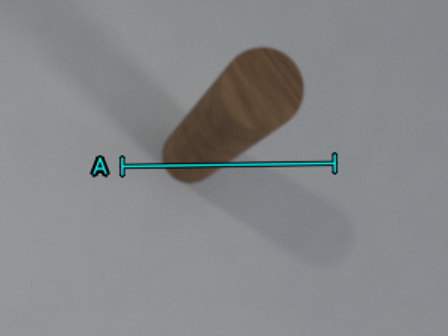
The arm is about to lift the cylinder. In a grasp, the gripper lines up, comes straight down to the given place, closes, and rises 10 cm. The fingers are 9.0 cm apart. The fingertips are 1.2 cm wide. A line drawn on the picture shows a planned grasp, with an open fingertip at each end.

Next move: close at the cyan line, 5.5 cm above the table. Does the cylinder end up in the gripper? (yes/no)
no
